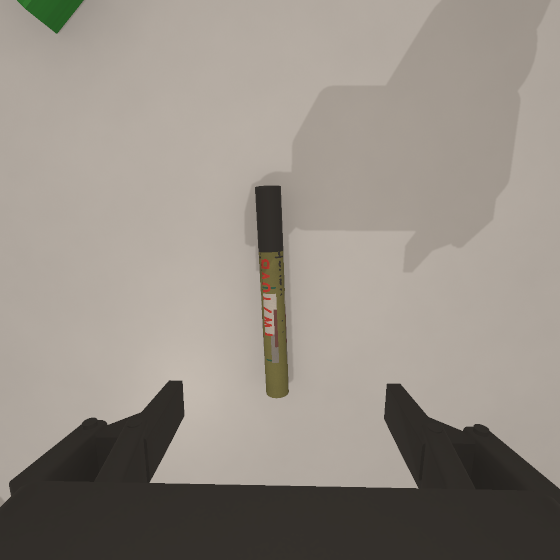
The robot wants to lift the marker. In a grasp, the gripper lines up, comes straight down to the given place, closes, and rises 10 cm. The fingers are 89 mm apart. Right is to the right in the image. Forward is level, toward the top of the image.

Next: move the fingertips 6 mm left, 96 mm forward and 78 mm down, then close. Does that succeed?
Yes

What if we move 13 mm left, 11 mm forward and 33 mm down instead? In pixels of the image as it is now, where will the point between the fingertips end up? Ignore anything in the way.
(260, 347)

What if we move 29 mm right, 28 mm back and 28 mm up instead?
(360, 510)

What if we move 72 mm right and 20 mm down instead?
(428, 378)

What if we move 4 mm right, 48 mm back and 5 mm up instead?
(291, 501)
